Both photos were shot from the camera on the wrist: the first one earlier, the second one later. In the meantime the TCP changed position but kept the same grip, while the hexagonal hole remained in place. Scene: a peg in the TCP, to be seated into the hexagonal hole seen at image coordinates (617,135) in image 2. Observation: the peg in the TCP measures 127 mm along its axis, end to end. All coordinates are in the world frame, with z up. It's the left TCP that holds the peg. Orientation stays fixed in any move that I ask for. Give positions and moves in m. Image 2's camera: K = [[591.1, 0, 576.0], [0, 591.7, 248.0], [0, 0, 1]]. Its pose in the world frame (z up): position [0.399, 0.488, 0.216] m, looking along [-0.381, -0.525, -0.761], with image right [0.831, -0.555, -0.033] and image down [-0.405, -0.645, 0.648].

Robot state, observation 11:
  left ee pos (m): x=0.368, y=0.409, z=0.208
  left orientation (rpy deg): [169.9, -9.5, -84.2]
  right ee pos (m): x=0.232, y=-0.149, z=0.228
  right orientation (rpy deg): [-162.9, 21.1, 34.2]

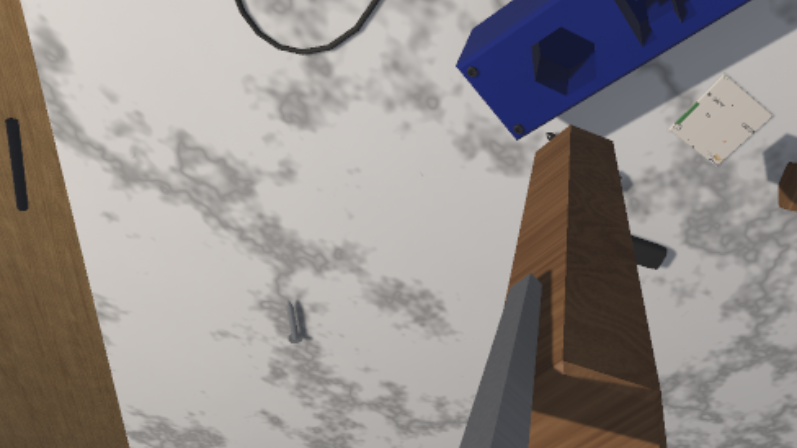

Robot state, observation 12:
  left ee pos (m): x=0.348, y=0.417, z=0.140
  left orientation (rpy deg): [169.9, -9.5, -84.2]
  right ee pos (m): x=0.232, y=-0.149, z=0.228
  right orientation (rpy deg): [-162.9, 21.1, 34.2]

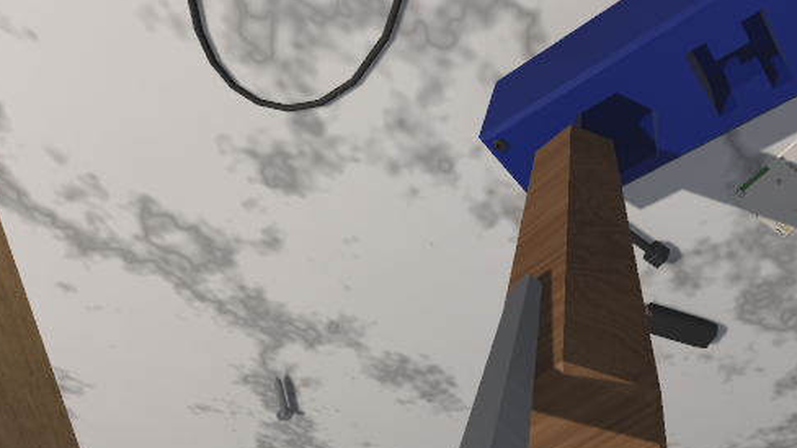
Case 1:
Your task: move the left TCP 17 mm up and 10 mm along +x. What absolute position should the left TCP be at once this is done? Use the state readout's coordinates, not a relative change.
x=0.358, y=0.417, z=0.157
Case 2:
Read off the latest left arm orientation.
[169.9, -9.5, -84.2]
